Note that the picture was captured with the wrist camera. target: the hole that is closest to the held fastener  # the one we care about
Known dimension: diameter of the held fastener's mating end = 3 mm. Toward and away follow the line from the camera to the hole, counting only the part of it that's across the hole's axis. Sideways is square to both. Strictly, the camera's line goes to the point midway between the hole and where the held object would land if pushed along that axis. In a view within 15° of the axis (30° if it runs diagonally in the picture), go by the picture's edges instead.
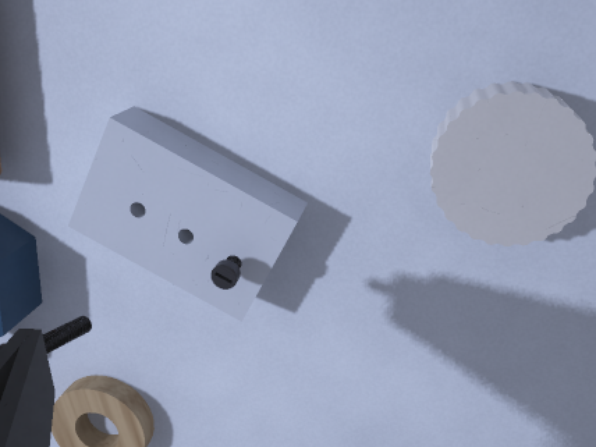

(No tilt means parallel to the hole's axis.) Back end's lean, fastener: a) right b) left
b
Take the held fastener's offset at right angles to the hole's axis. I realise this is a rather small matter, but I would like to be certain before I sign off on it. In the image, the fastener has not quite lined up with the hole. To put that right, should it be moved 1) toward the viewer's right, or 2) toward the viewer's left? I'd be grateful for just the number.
1
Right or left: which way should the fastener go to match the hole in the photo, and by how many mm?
Right, 2 mm
